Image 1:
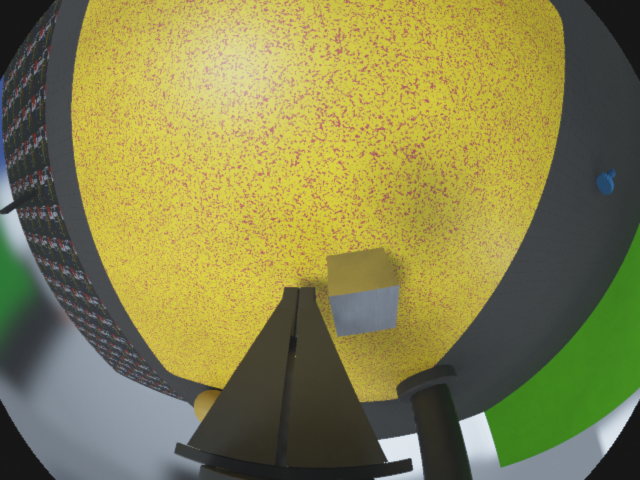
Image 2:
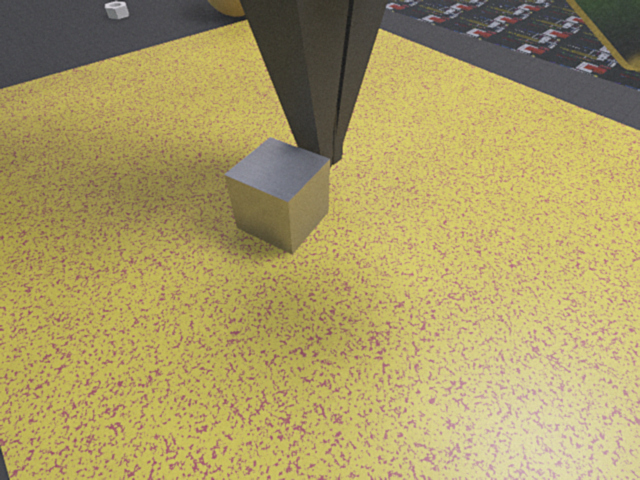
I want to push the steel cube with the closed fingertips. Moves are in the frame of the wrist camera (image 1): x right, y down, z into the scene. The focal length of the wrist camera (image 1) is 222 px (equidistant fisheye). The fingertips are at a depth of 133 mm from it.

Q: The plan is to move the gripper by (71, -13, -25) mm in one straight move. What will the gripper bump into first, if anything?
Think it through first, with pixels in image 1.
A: Path of the gripper's tip: (300, 297) to (428, 281)
Height above the table: 16 mm to 31 mm
After 6 mm, a finger hits the steel cube at (331, 308).
Answer: The steel cube
